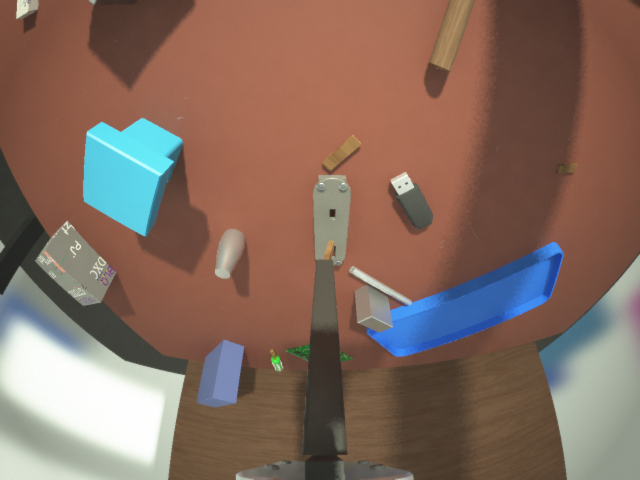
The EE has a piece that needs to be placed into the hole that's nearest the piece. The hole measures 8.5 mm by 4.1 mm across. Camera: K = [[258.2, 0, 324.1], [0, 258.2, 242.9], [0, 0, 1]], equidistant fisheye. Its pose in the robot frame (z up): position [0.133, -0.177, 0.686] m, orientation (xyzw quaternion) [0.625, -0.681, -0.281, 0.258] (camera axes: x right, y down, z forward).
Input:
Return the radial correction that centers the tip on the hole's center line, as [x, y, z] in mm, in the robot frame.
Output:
[-1.5, -1.1, 0.0]
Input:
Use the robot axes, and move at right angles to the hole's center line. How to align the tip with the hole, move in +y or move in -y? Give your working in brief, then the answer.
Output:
Move right ≈ 1.1 mm, along [-0.04, -1.00, 0.00]
Move away from the camera ≈ 1.4 mm, along [-1.00, 0.04, 0.00]
y: 1.1 × -1.0 + 1.4 × 0.04 = -1.0 mm
=> -y
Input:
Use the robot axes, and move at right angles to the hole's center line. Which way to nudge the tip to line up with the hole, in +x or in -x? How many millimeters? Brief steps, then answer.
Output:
Move right ≈ 1.1 mm, along [-0.04, -1.00, 0.00]
Move away from the camera ≈ 1.4 mm, along [-1.00, 0.04, 0.00]
x: 1.1 × -0.04 + 1.4 × -1.0 = -1.4 mm
=> 1.4 mm -x
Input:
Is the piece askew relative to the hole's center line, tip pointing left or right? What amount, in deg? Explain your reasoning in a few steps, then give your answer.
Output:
Tip at x=331, y=244
10 mm back along its center line: x=328, y=256
If it were straight, that would be at x=332, y=256
The difference has a component of 3.9 px left
At about 1.73 px/mm, that's 3.9 / 1.73 = 2.3 mm
Its tail end leans asin(2.3 / 10) = 13° that way, so its tip points right
=> 13 deg right
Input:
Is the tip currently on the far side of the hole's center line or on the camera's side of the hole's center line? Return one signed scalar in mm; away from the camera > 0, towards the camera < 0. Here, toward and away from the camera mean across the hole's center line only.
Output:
-1.4
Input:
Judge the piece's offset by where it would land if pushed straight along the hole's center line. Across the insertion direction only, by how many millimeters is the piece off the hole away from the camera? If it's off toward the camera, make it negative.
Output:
-1.4 mm
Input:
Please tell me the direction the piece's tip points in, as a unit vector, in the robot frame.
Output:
[-0.01, -0.23, -0.97]
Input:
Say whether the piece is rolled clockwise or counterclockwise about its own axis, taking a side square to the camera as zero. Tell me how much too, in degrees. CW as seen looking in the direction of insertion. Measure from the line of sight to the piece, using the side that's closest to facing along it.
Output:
Unclear from this view: somewhere between 2 deg counterclockwise and 30 deg counterclockwise. A closer look or another angle would help.
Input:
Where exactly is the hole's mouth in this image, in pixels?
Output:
x=332, y=214
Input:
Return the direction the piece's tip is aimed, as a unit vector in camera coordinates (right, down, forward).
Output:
[0.23, -0.69, 0.69]
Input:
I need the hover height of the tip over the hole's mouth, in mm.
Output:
31.2
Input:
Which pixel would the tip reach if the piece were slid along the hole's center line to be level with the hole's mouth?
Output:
x=330, y=212
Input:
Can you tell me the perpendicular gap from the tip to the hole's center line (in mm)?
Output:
1.8
